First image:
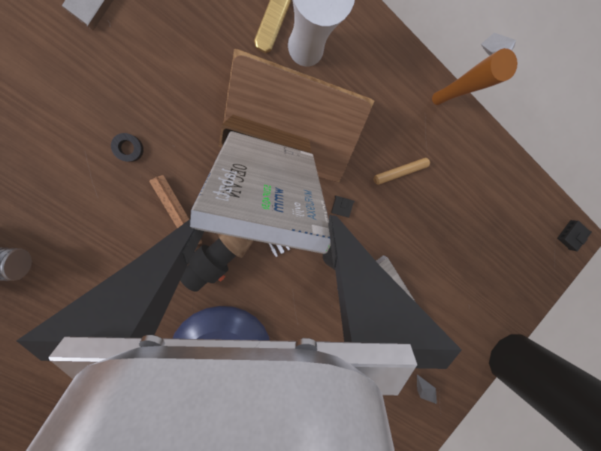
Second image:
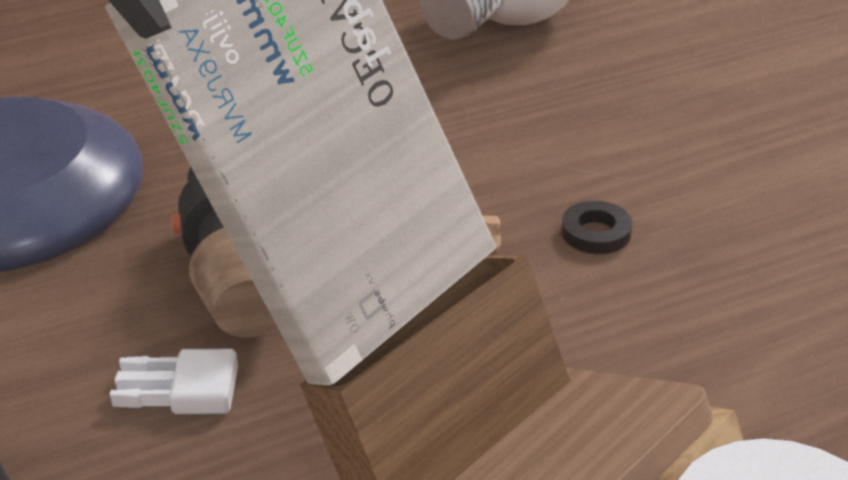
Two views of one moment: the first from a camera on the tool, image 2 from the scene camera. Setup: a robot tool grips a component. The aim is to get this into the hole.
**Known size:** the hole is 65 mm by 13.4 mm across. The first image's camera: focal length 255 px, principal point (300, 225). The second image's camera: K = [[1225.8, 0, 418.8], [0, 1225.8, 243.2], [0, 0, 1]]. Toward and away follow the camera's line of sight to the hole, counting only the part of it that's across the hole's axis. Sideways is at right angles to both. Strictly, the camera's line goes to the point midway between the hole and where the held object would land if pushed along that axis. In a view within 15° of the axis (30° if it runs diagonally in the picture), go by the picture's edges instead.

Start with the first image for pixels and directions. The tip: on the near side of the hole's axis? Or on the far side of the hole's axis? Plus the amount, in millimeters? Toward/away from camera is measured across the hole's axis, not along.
3.0 mm to the near side
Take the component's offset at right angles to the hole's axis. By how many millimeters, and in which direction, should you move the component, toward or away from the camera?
3.0 mm away from the camera
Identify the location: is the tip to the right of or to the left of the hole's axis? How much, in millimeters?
4.5 mm right
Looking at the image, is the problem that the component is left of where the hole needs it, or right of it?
It's right of it.
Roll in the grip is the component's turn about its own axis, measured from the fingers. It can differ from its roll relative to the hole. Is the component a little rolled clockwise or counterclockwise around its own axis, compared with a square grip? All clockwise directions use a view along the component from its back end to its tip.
clockwise
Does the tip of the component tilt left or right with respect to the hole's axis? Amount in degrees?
4.0 degrees left
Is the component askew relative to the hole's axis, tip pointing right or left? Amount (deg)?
4.0 degrees left
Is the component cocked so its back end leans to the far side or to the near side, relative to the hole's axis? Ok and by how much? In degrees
3.2 degrees to the far side
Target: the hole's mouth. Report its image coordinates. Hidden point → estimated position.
(265, 149)
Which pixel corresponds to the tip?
(271, 149)
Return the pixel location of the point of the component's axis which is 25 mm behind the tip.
(270, 164)
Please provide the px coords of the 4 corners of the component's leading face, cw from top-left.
(230, 130), (313, 154), (309, 167), (228, 145)
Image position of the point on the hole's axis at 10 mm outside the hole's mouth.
(263, 153)
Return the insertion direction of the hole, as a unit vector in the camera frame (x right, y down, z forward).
[-0.01, -0.55, 0.83]
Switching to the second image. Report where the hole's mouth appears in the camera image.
(418, 317)
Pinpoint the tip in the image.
(406, 311)
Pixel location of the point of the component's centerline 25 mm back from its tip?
(362, 224)
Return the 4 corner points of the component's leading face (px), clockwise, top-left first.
(305, 383), (471, 247), (498, 246), (331, 385)
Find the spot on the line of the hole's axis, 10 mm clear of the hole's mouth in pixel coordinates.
(404, 282)
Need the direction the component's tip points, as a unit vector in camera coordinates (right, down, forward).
[0.42, 0.86, 0.30]
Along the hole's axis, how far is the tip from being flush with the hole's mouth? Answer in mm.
4.4 mm
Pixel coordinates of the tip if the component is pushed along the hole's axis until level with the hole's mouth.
(412, 327)
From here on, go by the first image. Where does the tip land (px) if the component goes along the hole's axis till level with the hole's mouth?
(272, 148)
